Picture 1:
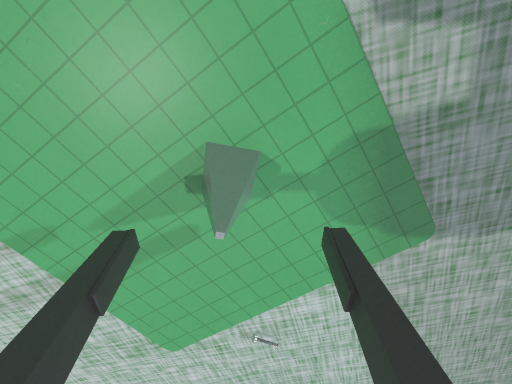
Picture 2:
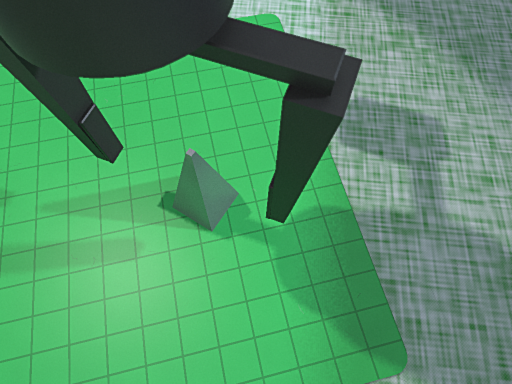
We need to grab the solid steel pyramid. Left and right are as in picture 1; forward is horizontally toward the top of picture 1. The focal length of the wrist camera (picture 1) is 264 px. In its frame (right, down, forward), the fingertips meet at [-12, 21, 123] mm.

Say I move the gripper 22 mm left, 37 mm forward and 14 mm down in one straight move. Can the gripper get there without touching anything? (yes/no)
yes

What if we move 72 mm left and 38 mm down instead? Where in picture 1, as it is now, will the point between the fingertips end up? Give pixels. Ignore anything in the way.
[112, 196]

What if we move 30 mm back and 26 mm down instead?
[235, 248]

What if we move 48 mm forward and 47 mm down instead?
[232, 108]

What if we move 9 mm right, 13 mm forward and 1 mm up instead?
[250, 214]

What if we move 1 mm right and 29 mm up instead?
[229, 286]

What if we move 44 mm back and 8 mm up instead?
[233, 311]

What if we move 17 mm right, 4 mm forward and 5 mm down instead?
[267, 223]
